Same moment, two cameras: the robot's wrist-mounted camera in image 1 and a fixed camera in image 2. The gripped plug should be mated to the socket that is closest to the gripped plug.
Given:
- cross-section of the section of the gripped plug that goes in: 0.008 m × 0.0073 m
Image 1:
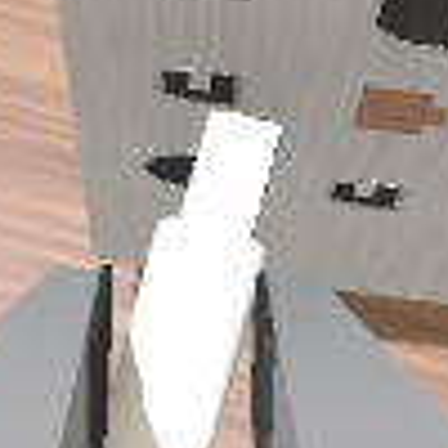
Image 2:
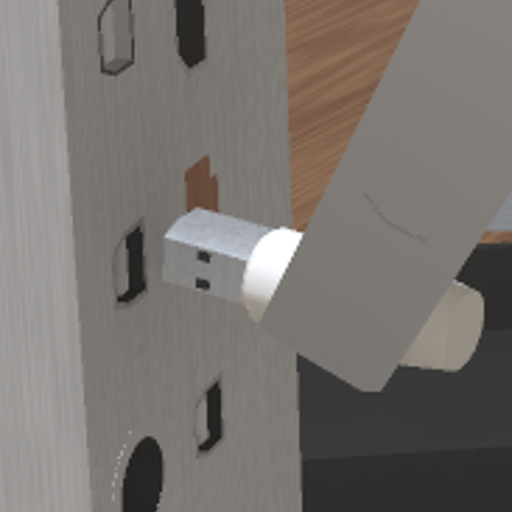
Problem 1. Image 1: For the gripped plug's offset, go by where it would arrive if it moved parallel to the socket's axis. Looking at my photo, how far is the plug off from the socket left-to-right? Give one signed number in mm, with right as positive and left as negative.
+5.3 mm
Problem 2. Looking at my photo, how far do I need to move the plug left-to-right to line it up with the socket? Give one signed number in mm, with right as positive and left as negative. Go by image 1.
-5.3 mm
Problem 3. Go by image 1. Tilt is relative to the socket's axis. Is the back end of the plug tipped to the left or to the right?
left
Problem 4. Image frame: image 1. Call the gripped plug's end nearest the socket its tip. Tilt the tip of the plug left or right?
Left
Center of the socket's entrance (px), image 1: (198, 86)
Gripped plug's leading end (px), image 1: (245, 124)
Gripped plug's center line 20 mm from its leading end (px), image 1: (192, 310)
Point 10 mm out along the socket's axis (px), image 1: (186, 177)
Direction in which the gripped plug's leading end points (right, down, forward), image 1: [0.27, -0.96, 0.12]
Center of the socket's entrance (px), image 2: (129, 267)
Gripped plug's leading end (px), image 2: (178, 247)
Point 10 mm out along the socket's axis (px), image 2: (209, 277)
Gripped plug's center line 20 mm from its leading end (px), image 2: (326, 290)
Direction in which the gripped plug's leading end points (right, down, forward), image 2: [-0.90, -0.25, 0.35]
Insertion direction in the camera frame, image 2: [-0.96, -0.11, 0.27]
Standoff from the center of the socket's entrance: 3.8 mm
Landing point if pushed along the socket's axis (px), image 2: (148, 244)
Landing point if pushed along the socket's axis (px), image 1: (250, 89)
